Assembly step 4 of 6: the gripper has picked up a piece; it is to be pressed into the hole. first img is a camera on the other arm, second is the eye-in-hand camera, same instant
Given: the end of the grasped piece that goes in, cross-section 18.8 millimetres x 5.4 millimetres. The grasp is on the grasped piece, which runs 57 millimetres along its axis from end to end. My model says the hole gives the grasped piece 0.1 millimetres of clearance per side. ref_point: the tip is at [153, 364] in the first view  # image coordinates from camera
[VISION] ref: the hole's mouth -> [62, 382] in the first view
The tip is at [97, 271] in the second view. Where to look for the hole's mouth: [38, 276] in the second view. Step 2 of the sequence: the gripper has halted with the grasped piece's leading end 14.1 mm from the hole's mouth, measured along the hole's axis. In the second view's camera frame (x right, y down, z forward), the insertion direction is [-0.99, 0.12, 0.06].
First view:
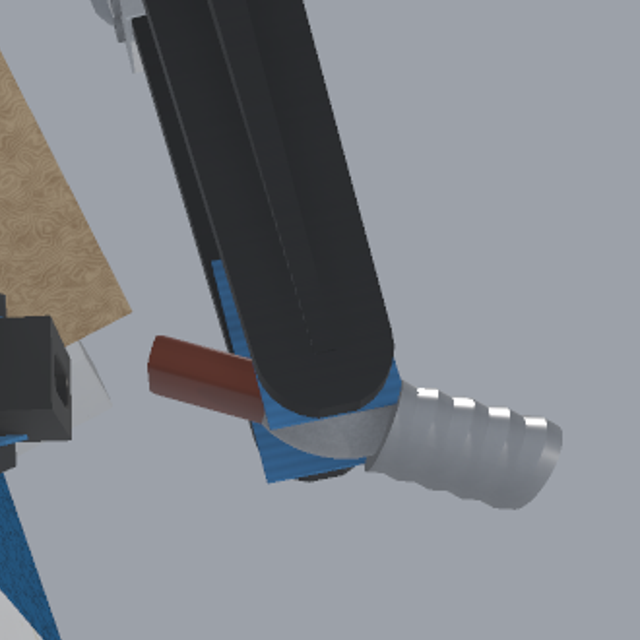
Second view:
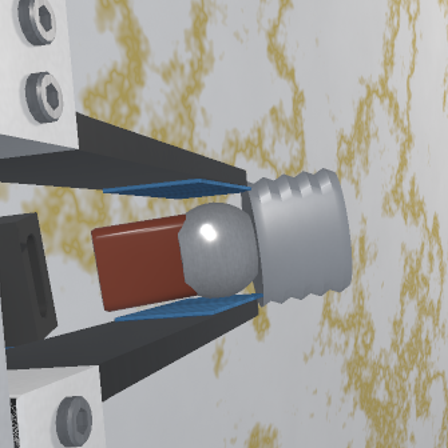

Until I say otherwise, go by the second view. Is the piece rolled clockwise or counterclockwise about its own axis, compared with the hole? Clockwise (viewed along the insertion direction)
clockwise
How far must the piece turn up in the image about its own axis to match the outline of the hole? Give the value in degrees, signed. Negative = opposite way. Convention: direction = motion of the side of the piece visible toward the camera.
-3
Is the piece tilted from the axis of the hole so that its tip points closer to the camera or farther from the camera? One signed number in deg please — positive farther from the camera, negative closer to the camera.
-18
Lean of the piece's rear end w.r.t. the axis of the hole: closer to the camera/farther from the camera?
farther
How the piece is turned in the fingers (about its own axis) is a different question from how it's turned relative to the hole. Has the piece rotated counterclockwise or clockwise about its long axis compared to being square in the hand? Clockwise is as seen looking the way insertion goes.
counterclockwise
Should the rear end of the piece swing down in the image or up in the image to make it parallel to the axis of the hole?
down
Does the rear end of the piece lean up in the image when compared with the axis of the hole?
yes
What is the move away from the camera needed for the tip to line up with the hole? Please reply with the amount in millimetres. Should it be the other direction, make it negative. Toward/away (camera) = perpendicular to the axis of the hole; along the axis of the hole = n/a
2.1
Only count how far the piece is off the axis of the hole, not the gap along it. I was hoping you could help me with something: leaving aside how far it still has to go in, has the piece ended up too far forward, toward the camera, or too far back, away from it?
forward
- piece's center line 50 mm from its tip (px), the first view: [484, 455]
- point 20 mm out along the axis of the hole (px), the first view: [192, 376]
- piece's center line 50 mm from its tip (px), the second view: [313, 233]
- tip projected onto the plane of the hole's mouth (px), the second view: [34, 278]
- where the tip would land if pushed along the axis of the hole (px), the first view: [61, 368]
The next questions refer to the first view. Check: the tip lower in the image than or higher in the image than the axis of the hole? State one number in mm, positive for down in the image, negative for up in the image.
-2.1
